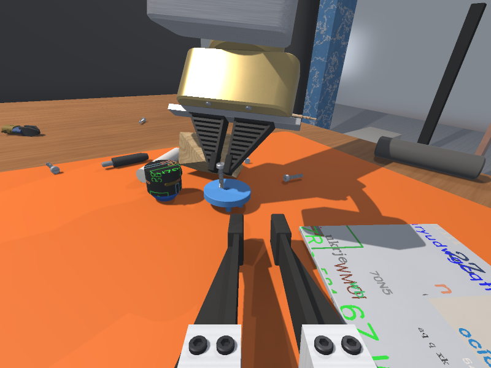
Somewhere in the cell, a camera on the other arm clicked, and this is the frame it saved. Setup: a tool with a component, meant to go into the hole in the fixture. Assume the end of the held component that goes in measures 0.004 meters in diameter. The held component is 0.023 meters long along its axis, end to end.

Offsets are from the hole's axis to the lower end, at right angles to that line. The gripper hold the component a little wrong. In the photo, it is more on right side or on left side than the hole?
Left side
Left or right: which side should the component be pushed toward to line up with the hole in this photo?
right
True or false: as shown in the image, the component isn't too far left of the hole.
False
